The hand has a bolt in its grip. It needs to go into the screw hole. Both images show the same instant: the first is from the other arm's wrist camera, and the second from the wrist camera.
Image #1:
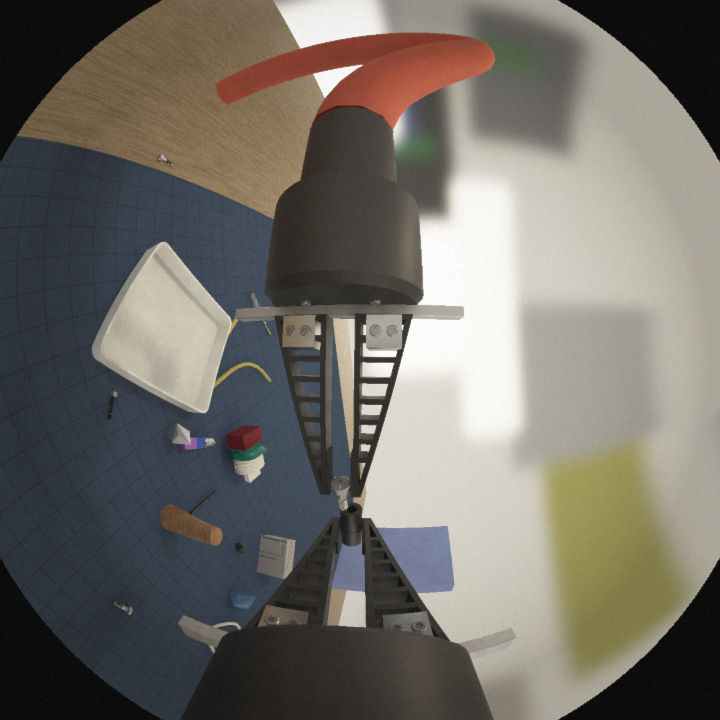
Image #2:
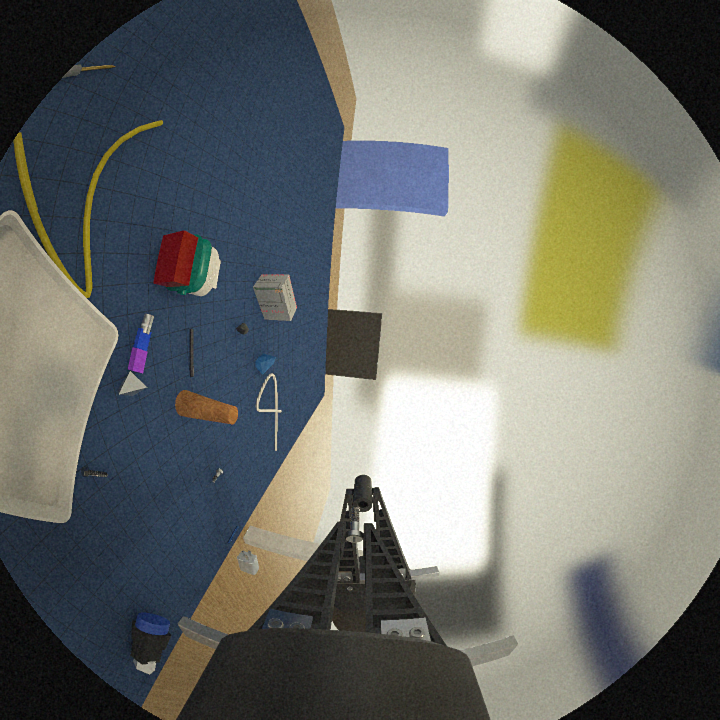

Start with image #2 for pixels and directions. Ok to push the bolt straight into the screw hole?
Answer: Not yet. Tilt the bolt's tail end 15° toward the viewer, pivoting on its leading end. Shift the bolt 4.7 mm to the right and 1.9 mm toward the viewer. Then guide it straight in.
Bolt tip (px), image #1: (342, 506)
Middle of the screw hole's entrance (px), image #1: (351, 508)
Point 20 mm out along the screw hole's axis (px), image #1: (350, 483)
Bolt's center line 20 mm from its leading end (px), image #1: (340, 487)
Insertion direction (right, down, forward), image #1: [-0.01, 0.99, 0.14]
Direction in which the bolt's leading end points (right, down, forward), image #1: [0.01, 0.92, 0.40]
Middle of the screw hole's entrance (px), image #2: (362, 505)
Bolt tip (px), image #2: (355, 509)
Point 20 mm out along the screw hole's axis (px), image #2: (362, 525)
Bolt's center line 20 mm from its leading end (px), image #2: (354, 534)
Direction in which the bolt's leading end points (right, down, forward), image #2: [0.02, -0.40, 0.92]
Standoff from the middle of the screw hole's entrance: 2.6 mm
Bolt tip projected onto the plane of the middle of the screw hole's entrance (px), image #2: (355, 507)
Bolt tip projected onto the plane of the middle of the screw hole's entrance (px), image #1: (343, 510)
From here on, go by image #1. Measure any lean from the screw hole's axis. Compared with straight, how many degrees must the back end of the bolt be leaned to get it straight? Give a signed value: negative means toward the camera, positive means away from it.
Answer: +15°
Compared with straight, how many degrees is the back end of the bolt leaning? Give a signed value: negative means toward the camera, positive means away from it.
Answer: -15°
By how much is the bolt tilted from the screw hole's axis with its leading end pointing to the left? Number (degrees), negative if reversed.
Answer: -2
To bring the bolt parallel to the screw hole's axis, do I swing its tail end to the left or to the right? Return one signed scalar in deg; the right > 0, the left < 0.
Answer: 2
